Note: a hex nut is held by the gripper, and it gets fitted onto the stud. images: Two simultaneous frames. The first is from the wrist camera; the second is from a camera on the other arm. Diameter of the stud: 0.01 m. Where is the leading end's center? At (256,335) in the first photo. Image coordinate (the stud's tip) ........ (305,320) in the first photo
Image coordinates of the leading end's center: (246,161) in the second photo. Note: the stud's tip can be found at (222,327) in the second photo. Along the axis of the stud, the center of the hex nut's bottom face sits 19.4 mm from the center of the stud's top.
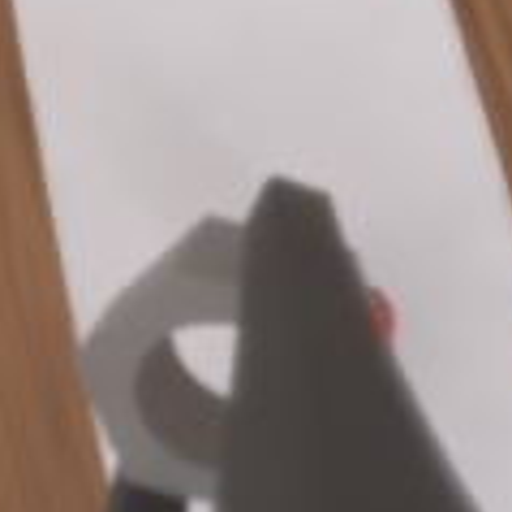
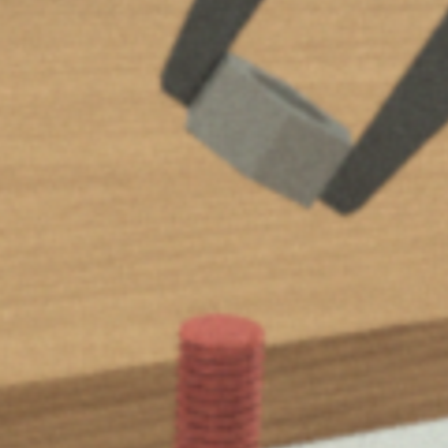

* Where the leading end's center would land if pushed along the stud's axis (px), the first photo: (298,341)
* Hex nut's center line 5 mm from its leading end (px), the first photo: (238,373)
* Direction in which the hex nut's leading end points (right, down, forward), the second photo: [-0.56, 0.80, 0.21]
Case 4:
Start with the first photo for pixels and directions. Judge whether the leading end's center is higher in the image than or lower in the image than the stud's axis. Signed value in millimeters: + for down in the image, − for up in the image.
1.7
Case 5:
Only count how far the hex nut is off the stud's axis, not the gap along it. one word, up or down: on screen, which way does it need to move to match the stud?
up
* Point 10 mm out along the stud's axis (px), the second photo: (226,243)
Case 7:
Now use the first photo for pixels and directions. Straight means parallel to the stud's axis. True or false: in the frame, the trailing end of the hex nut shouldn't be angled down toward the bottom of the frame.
True
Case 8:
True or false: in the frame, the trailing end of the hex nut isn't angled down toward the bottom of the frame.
False
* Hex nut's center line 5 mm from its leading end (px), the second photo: (271,123)
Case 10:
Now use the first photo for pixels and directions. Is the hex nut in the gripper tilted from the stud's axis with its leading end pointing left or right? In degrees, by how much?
Right, 4 deg
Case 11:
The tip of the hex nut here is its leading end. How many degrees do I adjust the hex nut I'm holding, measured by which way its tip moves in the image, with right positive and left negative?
-4°
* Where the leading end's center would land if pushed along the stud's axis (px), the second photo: (237,328)
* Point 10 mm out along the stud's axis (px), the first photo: (286,315)
